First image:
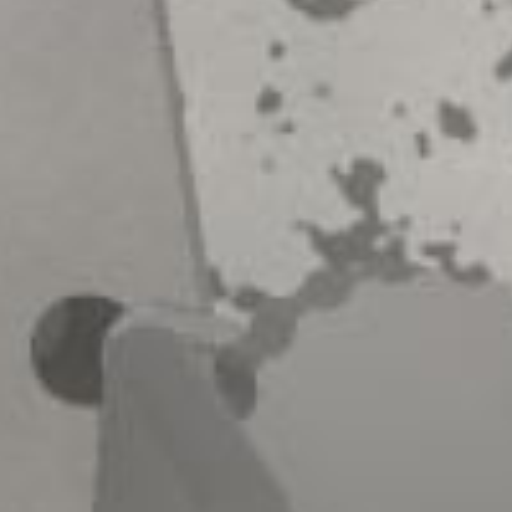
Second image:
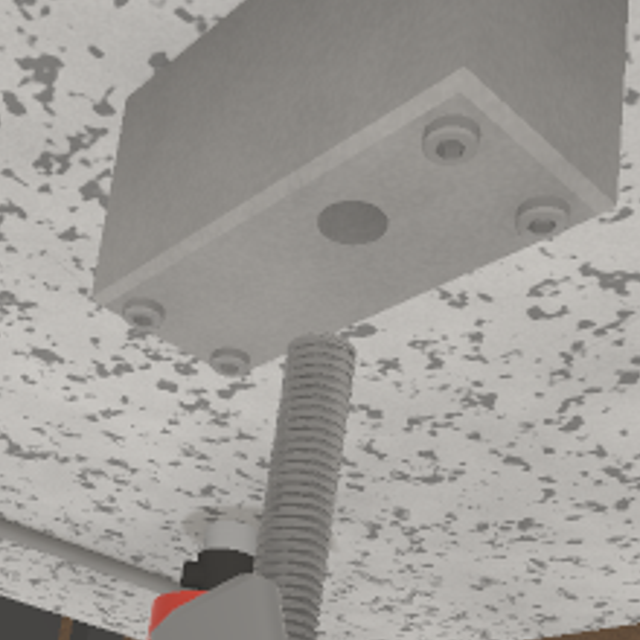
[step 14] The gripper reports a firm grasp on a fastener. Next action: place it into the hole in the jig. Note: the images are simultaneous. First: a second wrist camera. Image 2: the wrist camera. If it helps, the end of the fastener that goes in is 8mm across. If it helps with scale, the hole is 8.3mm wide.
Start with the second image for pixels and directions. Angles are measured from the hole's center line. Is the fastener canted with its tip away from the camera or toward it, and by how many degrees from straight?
Tip away from the camera, 2.2°

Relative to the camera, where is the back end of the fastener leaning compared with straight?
Toward the camera

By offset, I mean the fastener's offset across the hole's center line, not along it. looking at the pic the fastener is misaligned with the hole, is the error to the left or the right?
to the left
